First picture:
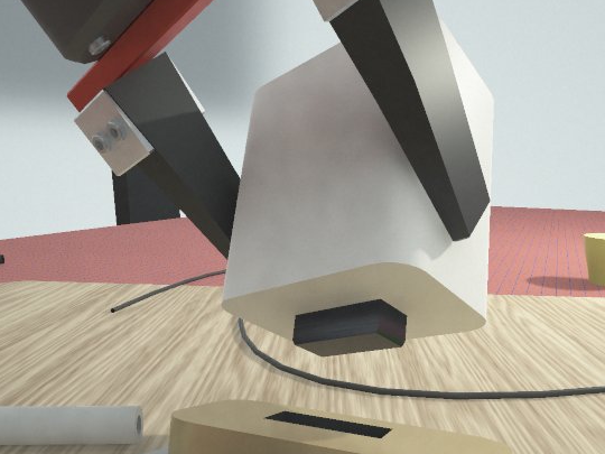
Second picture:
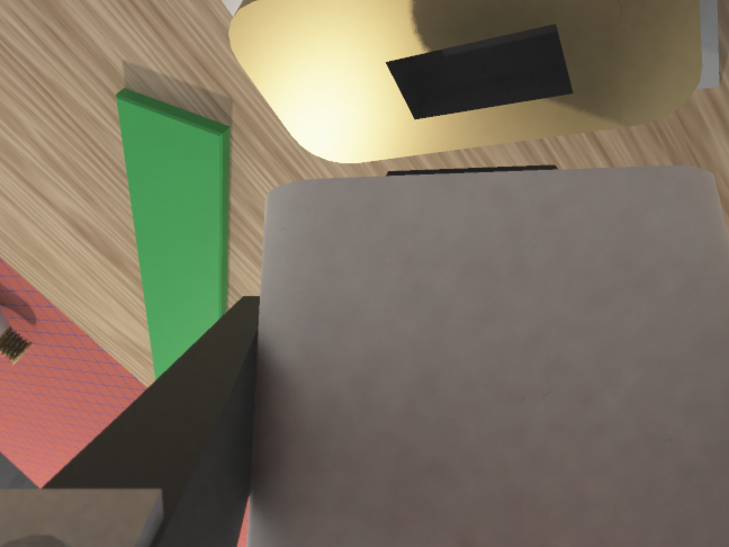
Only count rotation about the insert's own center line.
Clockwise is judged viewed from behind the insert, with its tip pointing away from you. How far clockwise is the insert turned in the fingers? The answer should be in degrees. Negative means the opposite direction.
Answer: -5
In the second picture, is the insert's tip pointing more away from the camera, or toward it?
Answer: away
